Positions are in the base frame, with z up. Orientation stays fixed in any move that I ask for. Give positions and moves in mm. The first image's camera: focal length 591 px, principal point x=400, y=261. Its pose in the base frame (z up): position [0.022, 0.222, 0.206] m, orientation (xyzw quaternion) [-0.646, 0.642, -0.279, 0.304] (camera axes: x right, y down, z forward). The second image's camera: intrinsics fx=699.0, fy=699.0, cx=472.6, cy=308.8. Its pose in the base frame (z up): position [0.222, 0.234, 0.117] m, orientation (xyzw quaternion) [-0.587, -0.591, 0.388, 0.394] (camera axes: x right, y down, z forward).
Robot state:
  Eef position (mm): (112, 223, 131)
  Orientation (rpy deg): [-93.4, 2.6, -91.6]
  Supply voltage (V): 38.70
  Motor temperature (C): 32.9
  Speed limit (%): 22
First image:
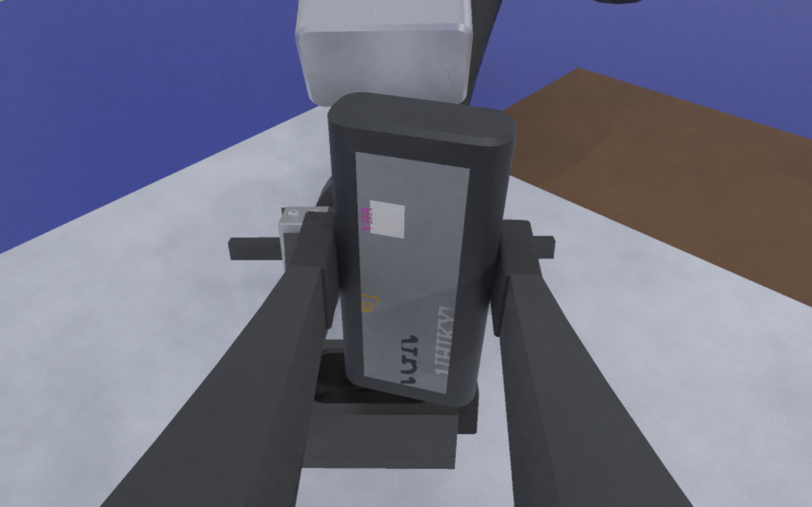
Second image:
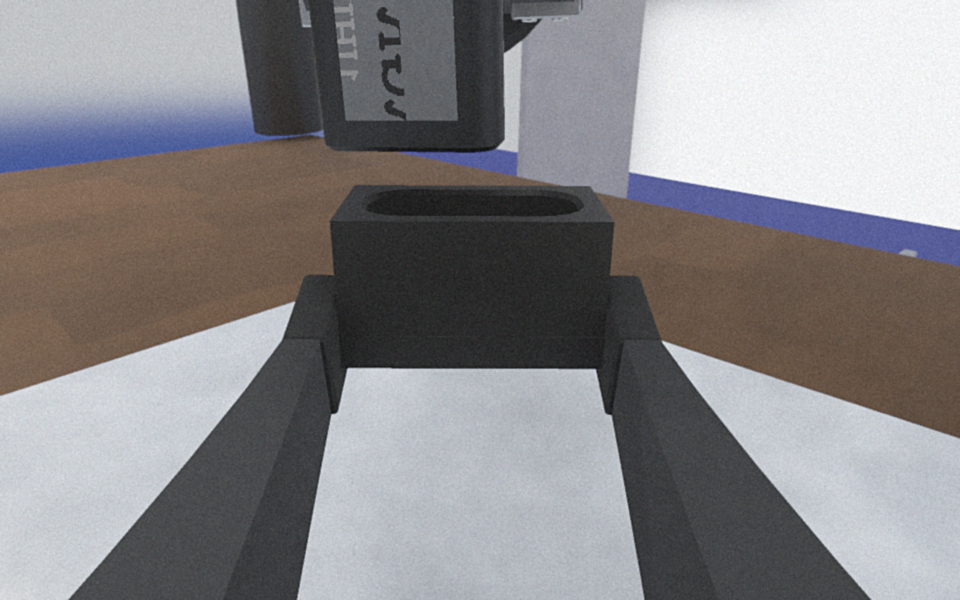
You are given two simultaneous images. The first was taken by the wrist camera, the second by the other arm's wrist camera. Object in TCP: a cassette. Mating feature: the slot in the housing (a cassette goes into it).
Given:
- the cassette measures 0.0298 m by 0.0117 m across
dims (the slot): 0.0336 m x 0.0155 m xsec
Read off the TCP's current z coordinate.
131
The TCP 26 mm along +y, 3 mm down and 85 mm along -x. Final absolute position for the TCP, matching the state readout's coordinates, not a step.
(27, 249, 128)
